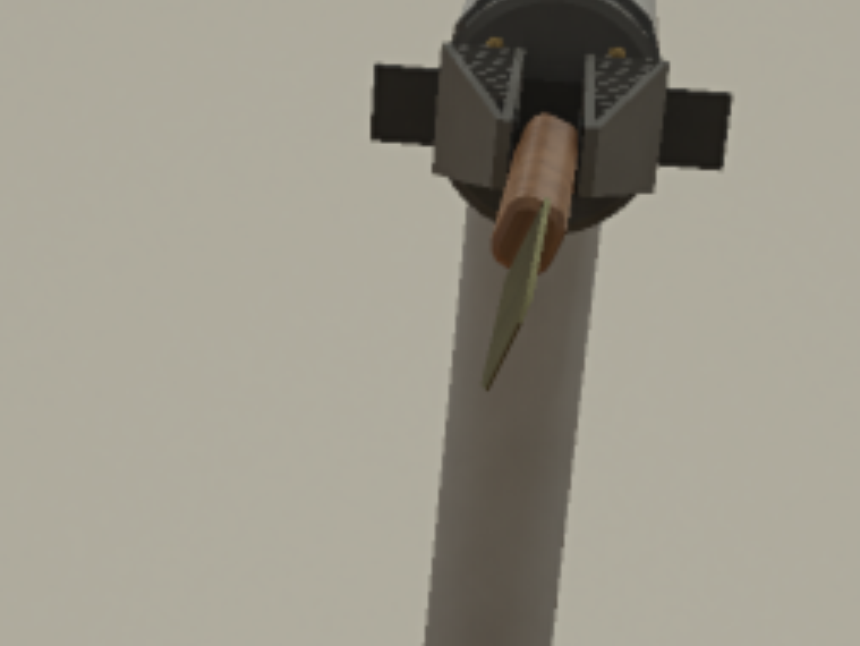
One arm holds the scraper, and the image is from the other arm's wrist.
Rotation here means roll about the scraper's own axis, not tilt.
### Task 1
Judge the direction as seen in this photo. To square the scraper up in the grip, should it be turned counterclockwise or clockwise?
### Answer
Counterclockwise
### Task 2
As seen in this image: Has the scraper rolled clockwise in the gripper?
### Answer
Yes
